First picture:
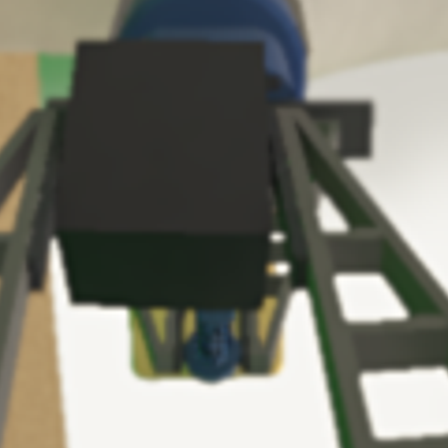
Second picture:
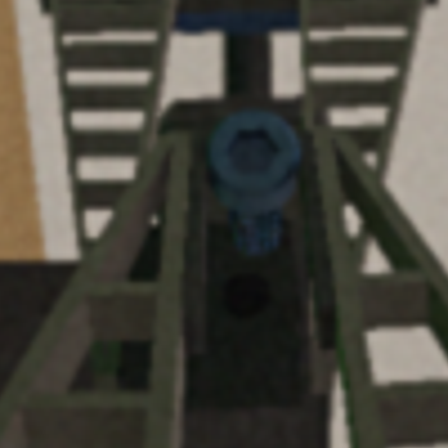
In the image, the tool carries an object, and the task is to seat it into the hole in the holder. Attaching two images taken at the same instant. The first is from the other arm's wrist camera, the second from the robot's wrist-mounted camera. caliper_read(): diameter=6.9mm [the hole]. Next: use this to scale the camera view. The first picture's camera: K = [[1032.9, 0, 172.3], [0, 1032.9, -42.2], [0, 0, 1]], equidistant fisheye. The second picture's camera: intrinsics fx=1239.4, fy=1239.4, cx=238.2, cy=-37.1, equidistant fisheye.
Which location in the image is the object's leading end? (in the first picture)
[215, 307]

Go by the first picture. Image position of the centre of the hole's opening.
[205, 232]

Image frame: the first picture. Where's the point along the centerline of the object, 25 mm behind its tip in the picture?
[211, 357]

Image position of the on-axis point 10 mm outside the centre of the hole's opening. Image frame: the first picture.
[204, 272]

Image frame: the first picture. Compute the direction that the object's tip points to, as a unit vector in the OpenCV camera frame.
[-0.01, -0.63, -0.78]

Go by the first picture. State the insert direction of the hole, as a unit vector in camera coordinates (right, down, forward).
[-0.01, -0.74, -0.68]

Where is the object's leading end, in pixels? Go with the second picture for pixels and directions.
[256, 232]

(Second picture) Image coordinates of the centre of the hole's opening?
[246, 295]

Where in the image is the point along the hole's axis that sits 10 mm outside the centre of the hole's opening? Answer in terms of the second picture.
[244, 265]

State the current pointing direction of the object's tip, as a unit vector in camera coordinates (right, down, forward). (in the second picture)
[0.03, 0.50, 0.87]

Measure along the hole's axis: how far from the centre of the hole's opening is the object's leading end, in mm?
24.1 mm

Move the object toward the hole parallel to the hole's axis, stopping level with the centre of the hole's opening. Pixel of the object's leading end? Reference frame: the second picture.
[258, 309]

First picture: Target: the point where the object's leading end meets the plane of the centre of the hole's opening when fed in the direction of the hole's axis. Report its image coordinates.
[218, 218]

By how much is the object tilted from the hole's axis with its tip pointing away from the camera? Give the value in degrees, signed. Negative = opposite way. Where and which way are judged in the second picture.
8

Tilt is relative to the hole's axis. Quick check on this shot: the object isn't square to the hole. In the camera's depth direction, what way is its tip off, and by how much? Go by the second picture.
Away from the camera, 8°

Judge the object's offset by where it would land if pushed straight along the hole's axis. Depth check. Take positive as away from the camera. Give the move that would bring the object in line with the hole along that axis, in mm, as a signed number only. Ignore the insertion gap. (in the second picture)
+2.2

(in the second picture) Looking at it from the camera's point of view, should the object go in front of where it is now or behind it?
behind

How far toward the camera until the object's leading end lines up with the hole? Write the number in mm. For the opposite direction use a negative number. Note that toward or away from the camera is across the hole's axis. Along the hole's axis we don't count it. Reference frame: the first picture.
2.2

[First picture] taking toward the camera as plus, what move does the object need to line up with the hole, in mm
+2.2 mm
